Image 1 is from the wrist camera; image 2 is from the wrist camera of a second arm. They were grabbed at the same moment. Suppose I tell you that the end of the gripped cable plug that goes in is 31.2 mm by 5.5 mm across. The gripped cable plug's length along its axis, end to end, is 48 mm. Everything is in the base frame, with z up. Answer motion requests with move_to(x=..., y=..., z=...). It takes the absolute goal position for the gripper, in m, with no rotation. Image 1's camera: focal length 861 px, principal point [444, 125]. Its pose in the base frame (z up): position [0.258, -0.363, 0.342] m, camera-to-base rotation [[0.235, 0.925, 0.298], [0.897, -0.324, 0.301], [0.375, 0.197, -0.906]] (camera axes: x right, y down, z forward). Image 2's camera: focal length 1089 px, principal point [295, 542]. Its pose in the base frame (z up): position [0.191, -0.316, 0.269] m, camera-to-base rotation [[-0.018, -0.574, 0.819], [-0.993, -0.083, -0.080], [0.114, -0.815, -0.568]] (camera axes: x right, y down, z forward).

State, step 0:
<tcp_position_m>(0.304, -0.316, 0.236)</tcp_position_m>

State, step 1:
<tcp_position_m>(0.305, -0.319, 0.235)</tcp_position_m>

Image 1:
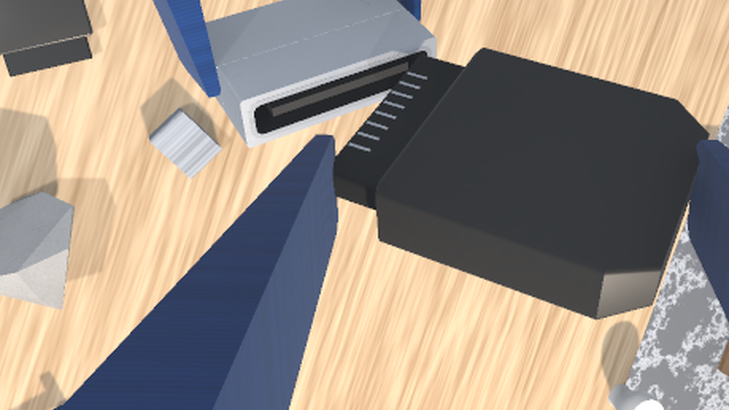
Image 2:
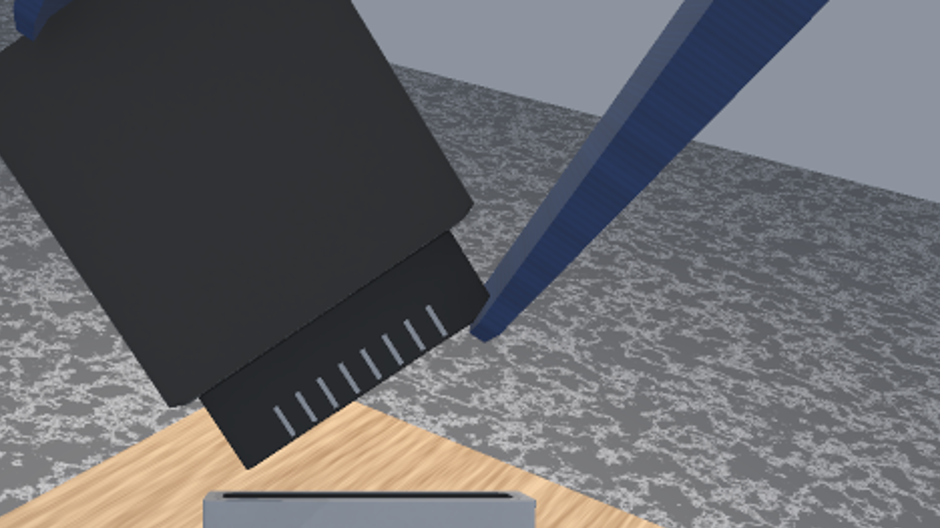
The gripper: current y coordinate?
-0.319 m
